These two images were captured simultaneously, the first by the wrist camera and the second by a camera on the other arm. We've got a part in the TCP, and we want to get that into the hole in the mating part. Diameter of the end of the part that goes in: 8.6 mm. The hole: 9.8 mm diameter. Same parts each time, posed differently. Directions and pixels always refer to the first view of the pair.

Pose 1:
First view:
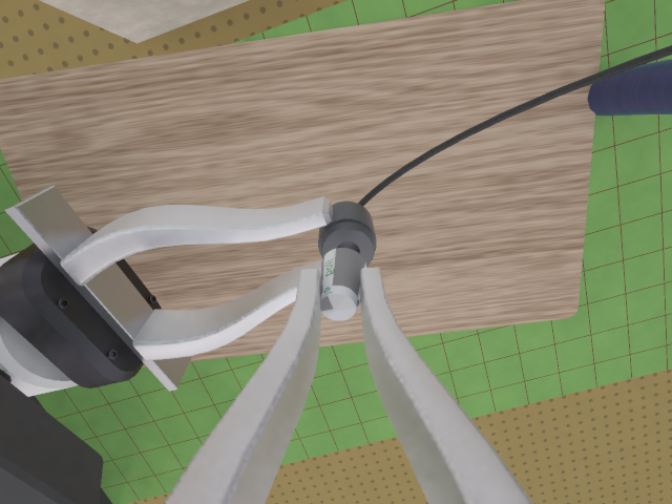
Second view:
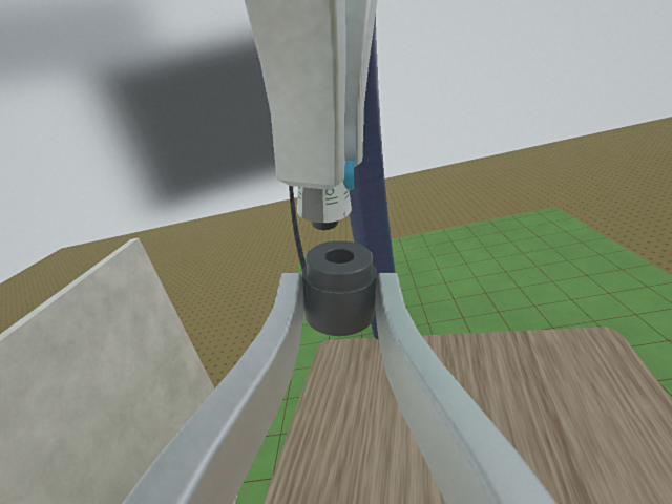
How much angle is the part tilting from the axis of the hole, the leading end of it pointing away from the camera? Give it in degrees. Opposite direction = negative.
-1

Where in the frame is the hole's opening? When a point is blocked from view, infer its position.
(347, 252)

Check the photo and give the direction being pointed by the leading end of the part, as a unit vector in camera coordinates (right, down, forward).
[0.09, -0.54, 0.84]

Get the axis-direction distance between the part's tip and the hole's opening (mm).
11.7 mm

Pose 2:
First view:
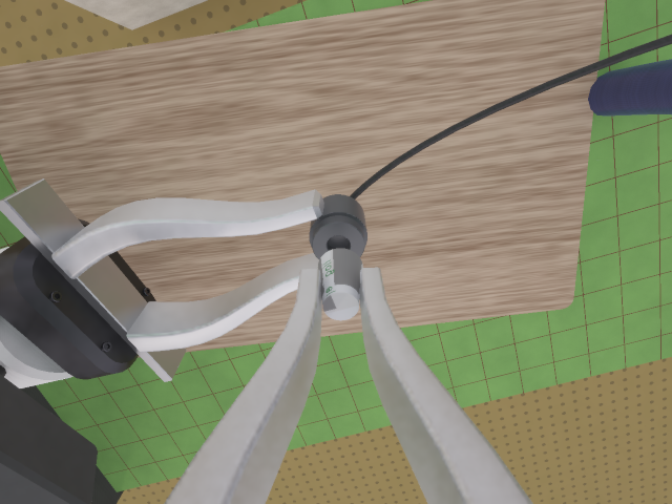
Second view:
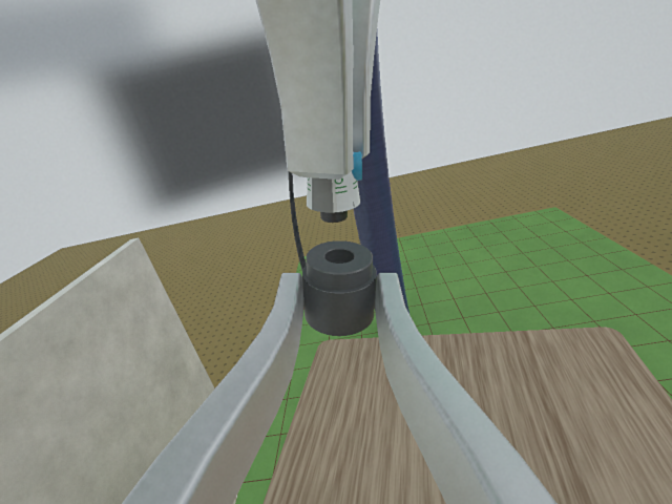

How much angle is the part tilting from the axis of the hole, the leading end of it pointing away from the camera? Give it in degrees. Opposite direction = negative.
3

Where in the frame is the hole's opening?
(338, 245)

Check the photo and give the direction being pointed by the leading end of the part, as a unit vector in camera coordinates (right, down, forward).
[-0.01, -0.51, 0.86]

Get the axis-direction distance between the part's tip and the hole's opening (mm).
13.2 mm

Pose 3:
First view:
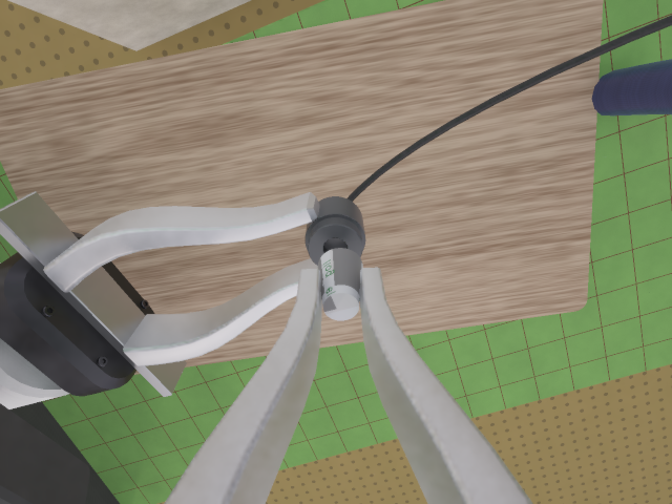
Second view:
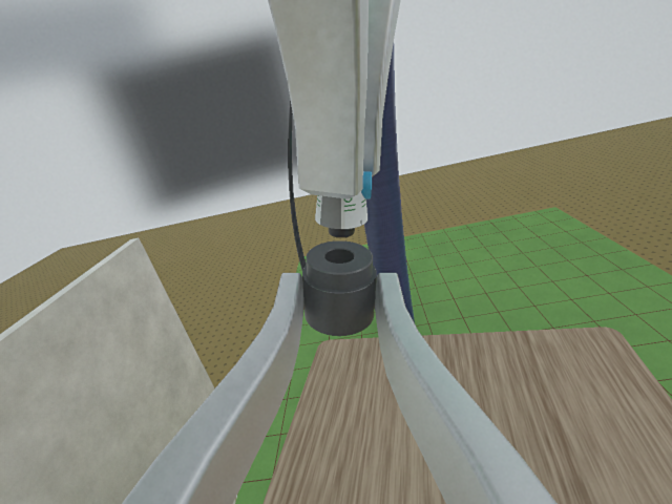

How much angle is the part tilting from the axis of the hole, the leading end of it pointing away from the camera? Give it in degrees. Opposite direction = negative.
0

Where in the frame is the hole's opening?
(335, 249)

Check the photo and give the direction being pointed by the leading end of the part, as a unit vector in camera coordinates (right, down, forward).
[-0.01, -0.52, 0.85]

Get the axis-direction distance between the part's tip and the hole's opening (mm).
7.7 mm

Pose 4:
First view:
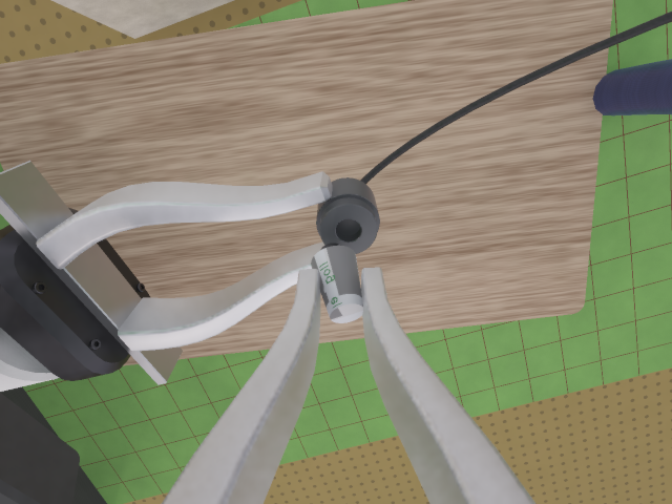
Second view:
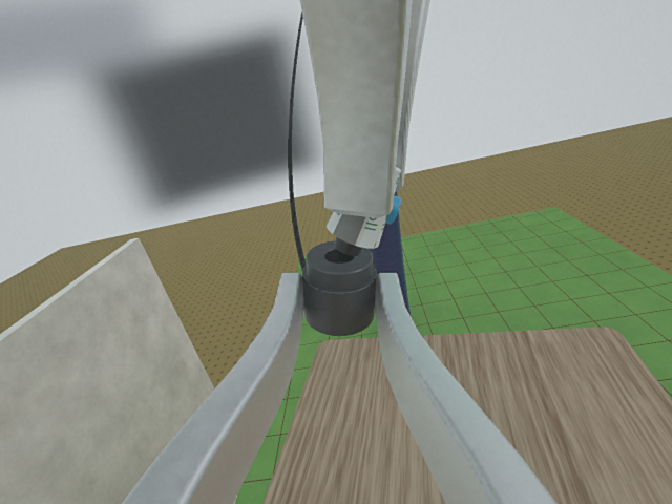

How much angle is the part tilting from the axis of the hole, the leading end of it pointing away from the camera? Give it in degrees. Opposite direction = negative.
-18

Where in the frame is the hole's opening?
(348, 231)

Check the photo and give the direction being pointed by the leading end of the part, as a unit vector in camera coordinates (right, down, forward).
[-0.20, -0.74, 0.64]

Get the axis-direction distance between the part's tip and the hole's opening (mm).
6.6 mm
